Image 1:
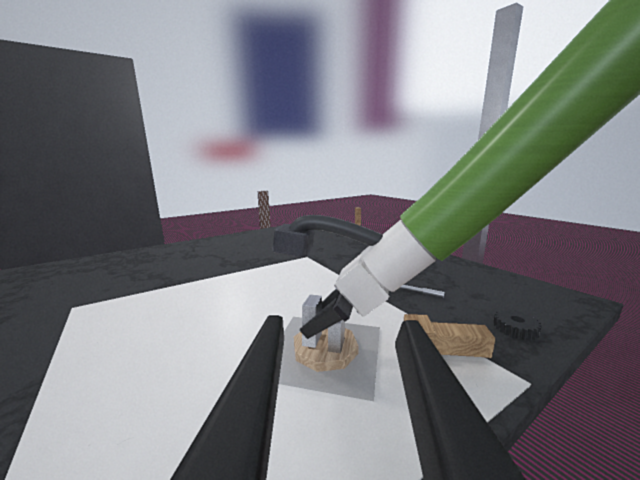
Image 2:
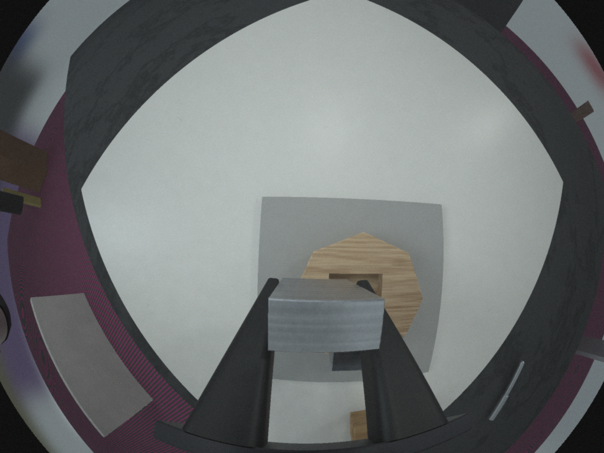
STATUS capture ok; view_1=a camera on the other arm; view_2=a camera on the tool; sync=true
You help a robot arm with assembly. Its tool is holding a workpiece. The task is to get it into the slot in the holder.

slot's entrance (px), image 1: (317, 341)
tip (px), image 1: (312, 339)
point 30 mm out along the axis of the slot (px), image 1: (317, 317)
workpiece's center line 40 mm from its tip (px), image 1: (312, 303)
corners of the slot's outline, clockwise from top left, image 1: (314, 333), (326, 334), (320, 350), (307, 348)
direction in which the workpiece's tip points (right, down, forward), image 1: [0.00, 0.98, 0.22]
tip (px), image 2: (314, 293)
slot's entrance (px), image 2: (355, 287)
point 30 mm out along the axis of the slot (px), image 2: (370, 299)
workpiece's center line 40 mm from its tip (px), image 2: (325, 322)
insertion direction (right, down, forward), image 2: [0.06, 0.13, 0.99]
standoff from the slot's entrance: 17.6 mm
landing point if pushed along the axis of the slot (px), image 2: (314, 287)
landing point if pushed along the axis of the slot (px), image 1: (312, 353)

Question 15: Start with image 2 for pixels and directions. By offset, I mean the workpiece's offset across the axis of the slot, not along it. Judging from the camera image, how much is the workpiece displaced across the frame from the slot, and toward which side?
21.9 mm toward the left

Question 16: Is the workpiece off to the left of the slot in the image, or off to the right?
It's off to the left.

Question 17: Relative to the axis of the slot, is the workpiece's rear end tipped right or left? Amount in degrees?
right, 4°

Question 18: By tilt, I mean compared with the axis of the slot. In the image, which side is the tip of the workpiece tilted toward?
Left
